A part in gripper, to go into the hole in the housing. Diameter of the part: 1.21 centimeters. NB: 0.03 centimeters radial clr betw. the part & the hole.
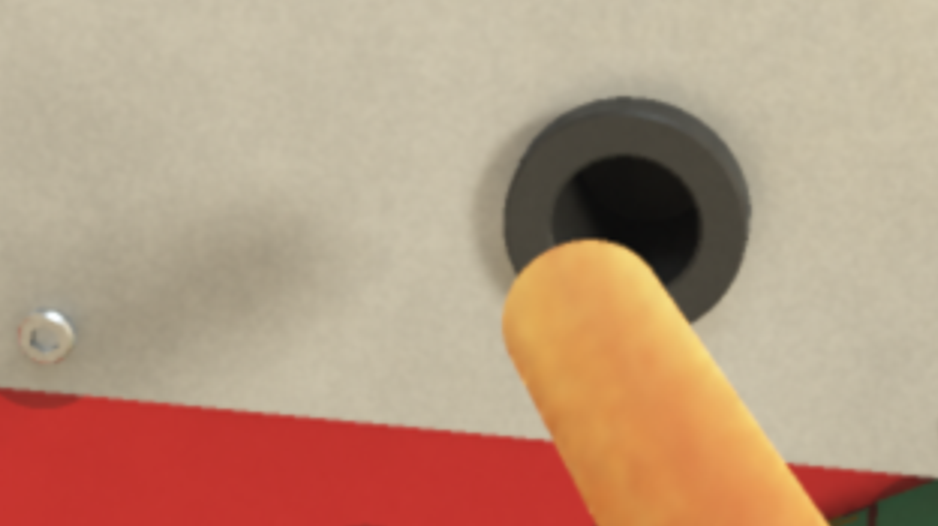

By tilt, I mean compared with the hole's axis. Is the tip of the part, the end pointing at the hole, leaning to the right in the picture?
No

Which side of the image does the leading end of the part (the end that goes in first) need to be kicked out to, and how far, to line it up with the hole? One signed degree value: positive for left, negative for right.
-17°

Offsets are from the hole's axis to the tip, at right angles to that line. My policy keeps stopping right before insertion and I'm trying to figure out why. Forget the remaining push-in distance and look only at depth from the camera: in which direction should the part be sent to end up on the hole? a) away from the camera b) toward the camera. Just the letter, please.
a
